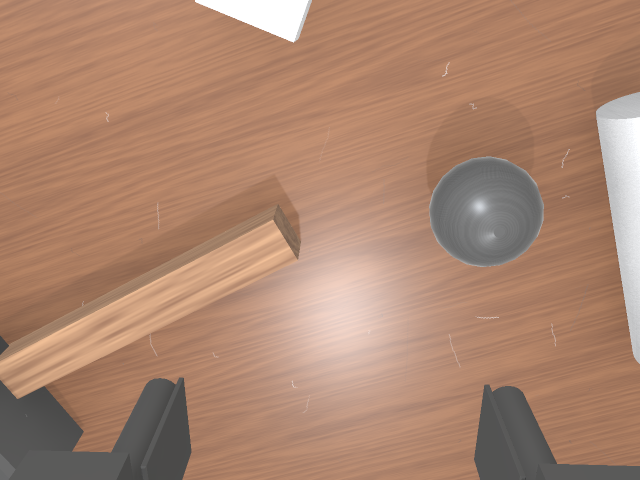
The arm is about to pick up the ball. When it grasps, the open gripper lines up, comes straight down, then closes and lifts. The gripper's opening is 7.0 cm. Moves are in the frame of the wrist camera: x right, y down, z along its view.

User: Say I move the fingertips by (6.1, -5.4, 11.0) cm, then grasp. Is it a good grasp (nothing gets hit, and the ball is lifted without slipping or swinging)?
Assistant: Yes

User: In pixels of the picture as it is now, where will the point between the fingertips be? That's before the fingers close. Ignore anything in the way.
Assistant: (467, 214)

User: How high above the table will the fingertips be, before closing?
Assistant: 1.8 cm
